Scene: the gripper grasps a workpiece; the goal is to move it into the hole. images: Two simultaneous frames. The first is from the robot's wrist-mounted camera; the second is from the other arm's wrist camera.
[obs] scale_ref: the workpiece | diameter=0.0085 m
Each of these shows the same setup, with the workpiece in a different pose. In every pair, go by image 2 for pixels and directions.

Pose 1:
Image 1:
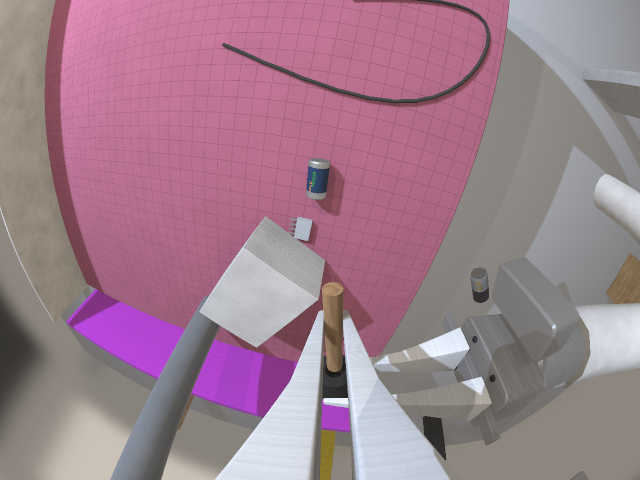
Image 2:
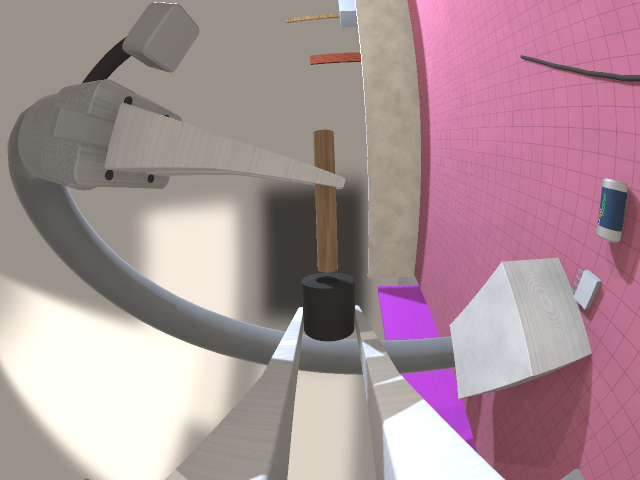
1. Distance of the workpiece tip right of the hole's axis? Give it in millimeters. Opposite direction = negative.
0
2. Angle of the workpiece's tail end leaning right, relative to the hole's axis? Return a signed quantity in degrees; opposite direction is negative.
0
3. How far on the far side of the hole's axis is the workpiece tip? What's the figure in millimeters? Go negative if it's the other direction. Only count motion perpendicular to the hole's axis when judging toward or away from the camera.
0

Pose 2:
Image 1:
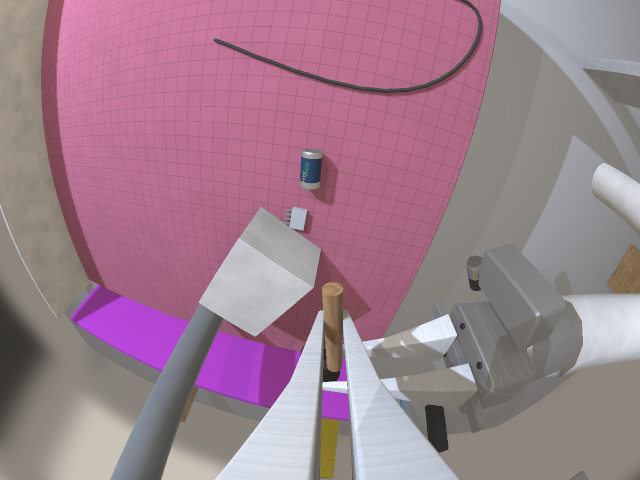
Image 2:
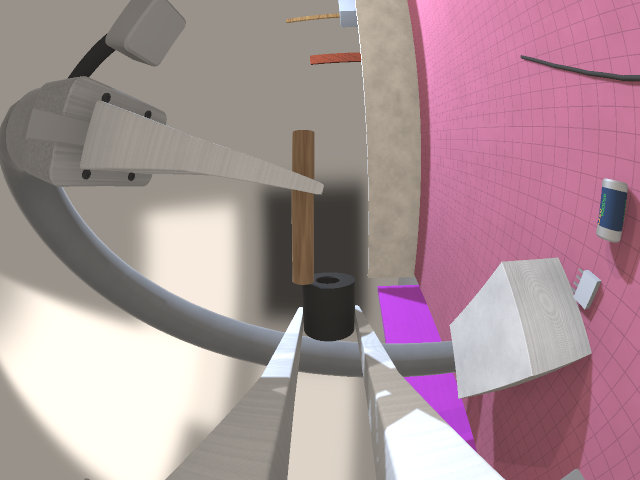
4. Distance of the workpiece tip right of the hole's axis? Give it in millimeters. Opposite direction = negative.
-10
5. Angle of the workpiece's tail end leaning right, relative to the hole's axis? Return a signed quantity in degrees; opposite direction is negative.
2
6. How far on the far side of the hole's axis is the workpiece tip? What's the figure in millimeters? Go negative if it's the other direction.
-8

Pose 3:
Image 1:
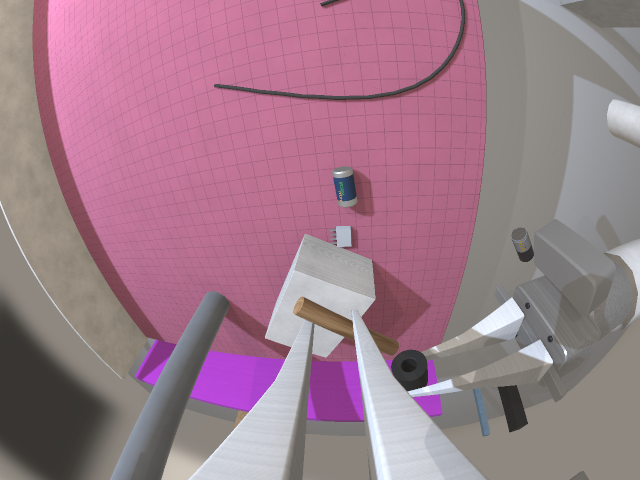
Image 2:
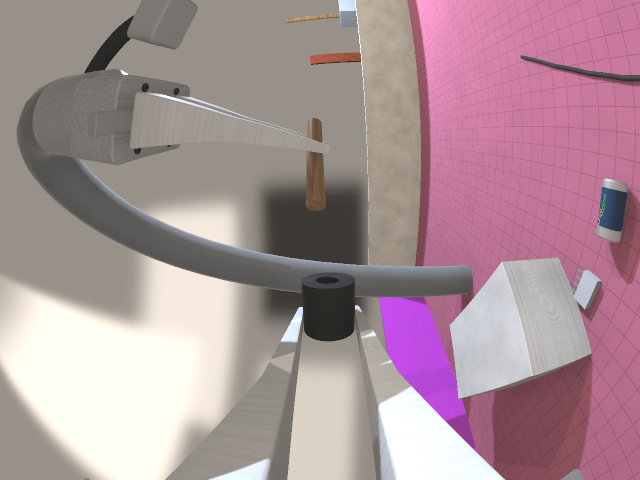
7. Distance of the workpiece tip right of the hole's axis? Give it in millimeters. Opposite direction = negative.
-4
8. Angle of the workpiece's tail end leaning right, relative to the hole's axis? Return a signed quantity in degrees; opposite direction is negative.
0
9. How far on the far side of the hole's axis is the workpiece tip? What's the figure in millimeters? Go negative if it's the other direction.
7
